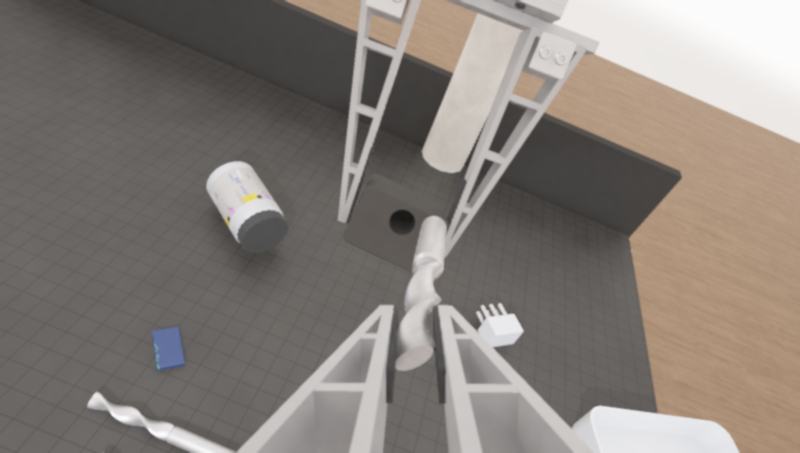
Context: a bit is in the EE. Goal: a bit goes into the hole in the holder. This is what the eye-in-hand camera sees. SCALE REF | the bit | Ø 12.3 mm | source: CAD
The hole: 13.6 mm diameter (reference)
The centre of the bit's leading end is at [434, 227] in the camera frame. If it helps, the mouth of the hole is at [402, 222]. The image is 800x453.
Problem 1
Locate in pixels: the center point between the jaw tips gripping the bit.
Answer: [415, 319]

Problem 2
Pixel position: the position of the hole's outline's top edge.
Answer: [402, 209]

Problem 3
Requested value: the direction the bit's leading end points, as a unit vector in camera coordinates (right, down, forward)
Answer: [0.10, -0.30, 0.95]

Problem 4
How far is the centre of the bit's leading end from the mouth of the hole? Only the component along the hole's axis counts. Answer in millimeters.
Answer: Unclear when looking along the axis: roughly 0 to 20 mm. A look from the side would help.

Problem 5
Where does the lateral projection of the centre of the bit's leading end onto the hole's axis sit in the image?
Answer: [402, 226]

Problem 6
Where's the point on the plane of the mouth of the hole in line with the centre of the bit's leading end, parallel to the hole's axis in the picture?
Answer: [433, 223]

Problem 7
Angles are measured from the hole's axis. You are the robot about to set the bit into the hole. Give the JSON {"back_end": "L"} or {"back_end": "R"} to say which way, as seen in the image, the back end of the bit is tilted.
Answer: {"back_end": "L"}

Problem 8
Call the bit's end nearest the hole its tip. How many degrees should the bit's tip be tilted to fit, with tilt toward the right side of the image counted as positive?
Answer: -6.1°

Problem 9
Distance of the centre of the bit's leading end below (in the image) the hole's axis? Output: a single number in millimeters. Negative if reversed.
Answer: +1

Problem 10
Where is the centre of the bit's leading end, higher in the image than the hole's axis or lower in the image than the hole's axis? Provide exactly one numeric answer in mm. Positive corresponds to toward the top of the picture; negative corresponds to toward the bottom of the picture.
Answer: -1

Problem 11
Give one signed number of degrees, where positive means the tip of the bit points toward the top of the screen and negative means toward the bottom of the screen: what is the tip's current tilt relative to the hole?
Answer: 2.8
